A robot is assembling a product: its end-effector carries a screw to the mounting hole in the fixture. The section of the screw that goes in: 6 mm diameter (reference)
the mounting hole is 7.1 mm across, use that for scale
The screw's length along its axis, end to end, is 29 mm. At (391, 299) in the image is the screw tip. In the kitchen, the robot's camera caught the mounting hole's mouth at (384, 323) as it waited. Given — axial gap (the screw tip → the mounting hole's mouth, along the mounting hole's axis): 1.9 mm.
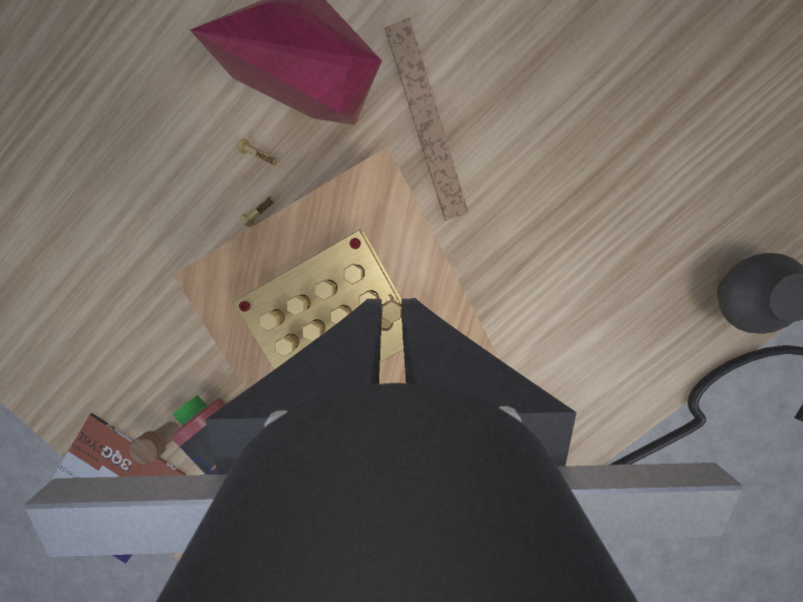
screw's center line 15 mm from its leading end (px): (391, 305)
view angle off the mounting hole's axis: 13°
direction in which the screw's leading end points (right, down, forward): [-0.03, -0.22, 0.98]
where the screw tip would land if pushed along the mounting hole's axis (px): (391, 298)
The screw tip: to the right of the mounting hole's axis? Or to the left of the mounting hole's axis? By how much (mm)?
right, 3.8 mm
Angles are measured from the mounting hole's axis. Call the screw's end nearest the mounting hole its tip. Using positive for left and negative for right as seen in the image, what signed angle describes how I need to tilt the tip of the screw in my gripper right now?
-4°
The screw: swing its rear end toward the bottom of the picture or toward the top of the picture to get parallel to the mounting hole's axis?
up
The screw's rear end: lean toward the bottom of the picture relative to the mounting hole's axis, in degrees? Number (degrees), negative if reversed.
4
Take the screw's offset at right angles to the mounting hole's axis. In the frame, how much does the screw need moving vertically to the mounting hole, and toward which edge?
13.6 mm, toward the bottom edge
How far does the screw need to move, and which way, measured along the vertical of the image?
13.6 mm toward the bottom
